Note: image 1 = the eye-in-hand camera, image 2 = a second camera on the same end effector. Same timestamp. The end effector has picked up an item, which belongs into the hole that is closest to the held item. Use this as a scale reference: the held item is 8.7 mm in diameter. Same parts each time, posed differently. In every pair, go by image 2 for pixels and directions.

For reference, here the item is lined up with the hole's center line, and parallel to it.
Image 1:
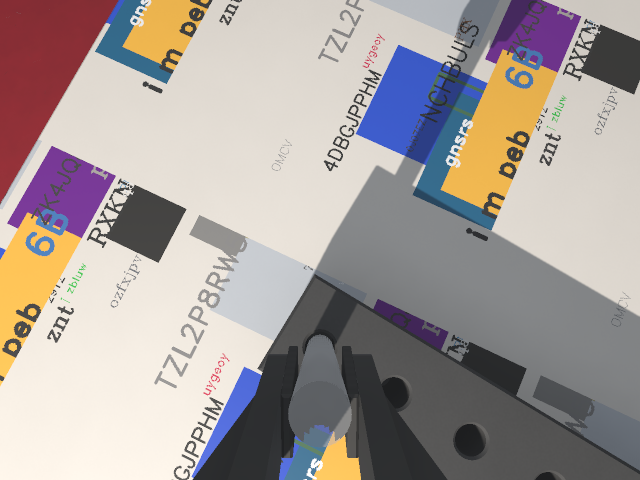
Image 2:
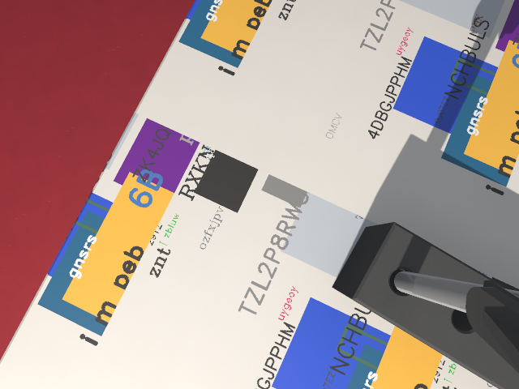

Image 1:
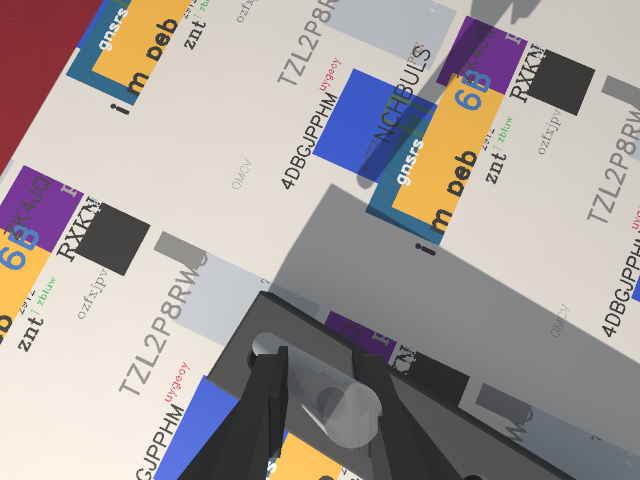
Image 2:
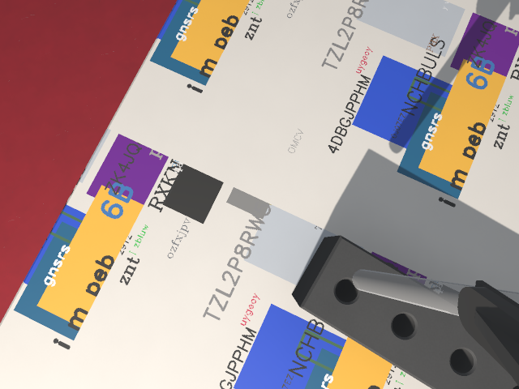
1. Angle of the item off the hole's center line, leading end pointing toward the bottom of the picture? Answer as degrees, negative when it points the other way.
-1
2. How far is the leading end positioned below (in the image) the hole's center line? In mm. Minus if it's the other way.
-6

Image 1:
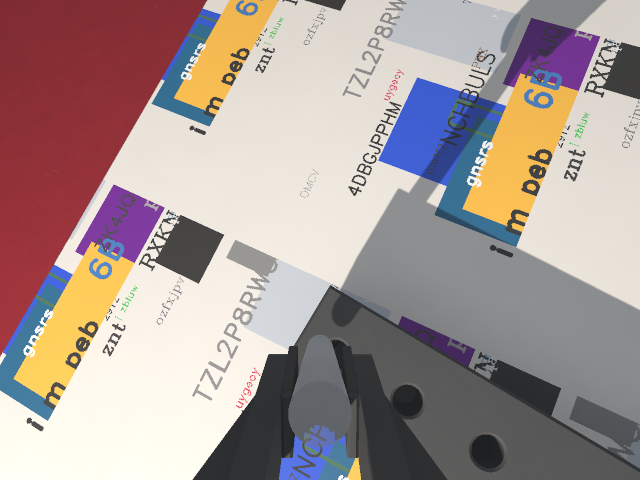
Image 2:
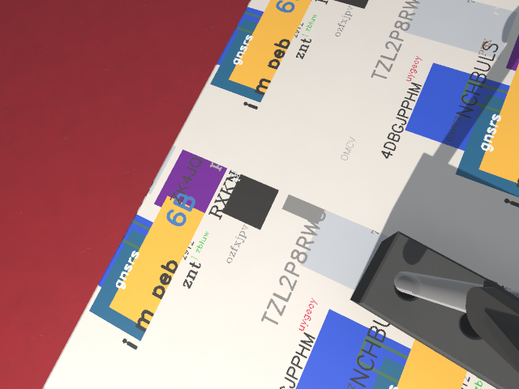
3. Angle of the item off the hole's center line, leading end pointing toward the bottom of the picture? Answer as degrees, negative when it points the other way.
-6
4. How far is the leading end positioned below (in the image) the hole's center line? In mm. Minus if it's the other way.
-2

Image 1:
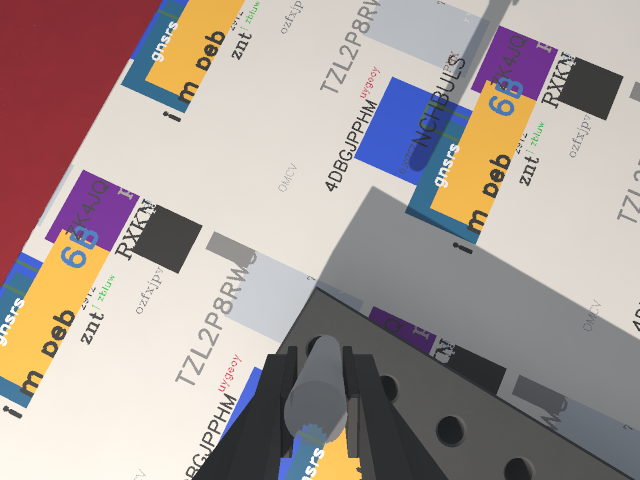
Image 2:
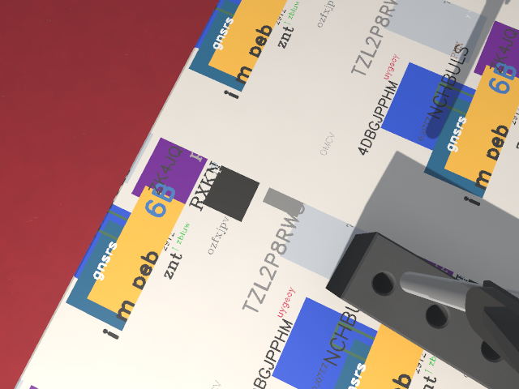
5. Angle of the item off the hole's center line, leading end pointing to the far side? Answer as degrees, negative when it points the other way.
+1
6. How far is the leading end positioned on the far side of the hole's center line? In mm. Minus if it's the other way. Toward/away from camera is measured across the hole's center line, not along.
+2
